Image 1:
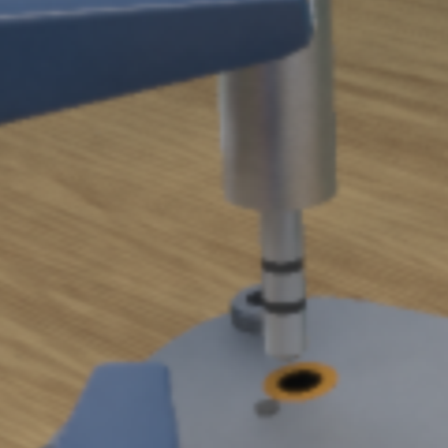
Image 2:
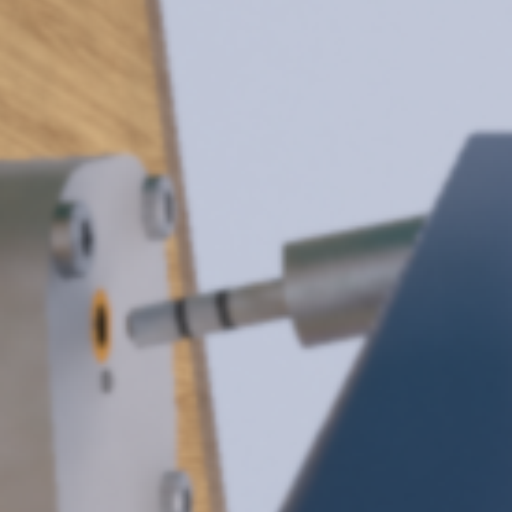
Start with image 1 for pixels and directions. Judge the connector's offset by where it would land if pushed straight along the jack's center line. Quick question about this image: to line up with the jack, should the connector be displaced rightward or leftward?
It should be displaced rightward.

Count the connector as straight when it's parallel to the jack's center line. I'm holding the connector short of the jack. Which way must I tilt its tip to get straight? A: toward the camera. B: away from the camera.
B

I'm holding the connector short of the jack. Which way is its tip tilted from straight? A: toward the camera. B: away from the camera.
A

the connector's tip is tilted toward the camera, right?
yes

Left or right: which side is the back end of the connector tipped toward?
Right

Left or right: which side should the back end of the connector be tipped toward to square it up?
Left

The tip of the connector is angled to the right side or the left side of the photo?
It is angled to the left side.
